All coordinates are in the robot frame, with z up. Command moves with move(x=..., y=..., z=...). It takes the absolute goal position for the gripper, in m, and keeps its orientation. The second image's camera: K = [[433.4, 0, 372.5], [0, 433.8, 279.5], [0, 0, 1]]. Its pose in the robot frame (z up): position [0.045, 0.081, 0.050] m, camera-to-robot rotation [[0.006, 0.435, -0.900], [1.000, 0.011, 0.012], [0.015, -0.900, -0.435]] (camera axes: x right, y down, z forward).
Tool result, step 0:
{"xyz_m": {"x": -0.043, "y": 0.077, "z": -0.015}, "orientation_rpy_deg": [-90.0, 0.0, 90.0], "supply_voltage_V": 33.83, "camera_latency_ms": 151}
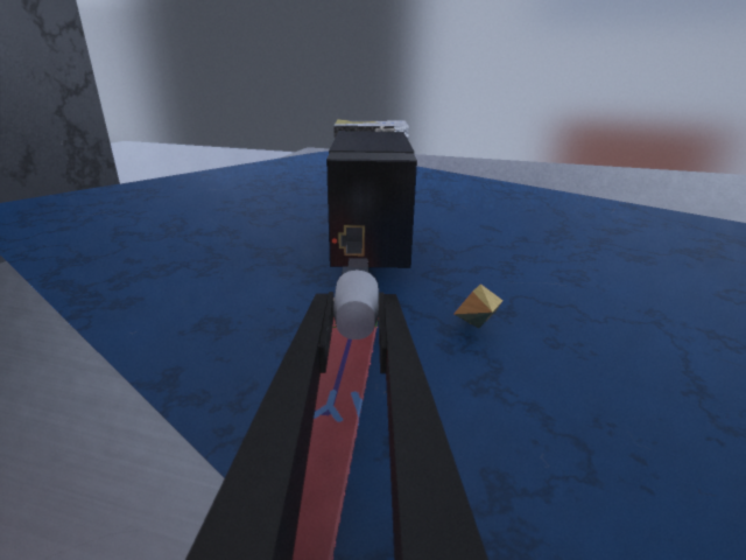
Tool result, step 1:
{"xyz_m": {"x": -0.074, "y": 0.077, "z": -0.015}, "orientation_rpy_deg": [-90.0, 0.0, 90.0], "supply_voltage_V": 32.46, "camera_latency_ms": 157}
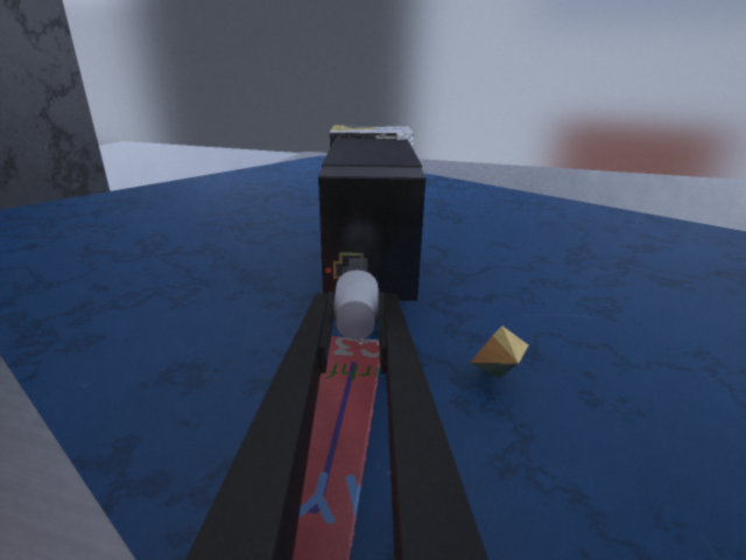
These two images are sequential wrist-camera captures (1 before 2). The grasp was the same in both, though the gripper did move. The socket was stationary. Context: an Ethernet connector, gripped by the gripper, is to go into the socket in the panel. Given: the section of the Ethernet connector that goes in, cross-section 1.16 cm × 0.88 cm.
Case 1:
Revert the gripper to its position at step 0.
move(x=-0.043, y=0.077, z=-0.015)

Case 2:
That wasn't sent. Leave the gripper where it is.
move(x=-0.074, y=0.077, z=-0.015)

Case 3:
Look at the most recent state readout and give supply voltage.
32.46 V
